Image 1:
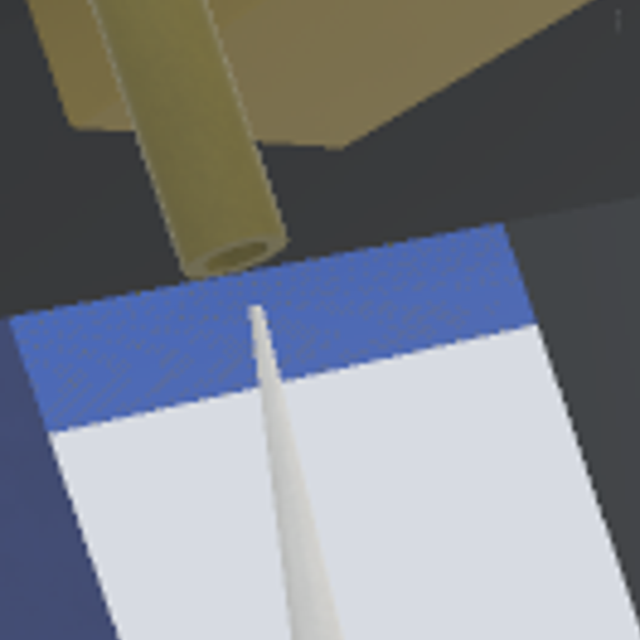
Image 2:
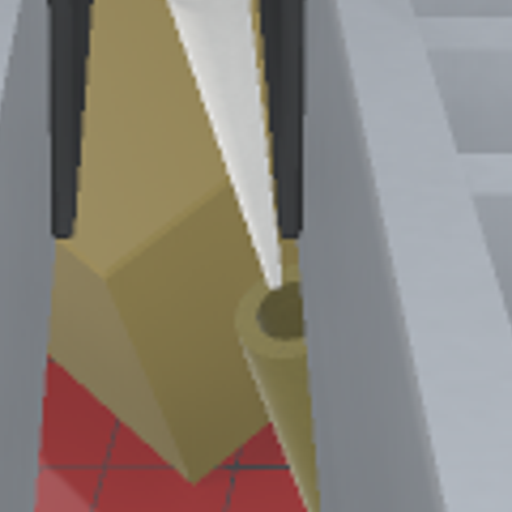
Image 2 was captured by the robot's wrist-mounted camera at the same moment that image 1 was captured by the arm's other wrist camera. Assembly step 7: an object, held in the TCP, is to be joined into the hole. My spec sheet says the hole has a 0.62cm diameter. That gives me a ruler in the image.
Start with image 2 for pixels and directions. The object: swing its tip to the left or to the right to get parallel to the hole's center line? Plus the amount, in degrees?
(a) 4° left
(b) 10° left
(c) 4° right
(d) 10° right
c
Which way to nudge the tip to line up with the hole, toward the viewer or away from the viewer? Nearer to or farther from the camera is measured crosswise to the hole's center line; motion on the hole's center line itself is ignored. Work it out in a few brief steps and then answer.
Image 2: tip at (275, 282), hole at (294, 310)
Image 1: tip at (255, 307), hole at (236, 256)
Let g be the gap along the axis, d the offset away from image 2's camera, and s the offset to the right in image 2
s ≈ -0.6 mm
In image 2 it looks 2.5 mm out along the axis: 0.71 g + 0.71 d = 2.5
In image 1 it looks 4.7 mm out along the axis: 0.97 g + 0.24 d + 0.06 s = 4.7
Solving: g = 5.3 mm, d = -1.8 mm
Answer: Away
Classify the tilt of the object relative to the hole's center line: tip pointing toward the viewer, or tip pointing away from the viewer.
Away
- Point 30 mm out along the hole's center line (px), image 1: (344, 573)
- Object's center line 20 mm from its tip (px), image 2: (244, 151)
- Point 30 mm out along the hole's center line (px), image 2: (190, 32)
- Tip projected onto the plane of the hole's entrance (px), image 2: (292, 328)
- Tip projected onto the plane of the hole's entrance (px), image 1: (236, 250)
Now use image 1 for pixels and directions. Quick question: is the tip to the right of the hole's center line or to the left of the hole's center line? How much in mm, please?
0.2 mm right
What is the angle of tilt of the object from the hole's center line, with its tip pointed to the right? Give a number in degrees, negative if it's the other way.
8
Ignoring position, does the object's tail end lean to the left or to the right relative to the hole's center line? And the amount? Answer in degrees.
8° left
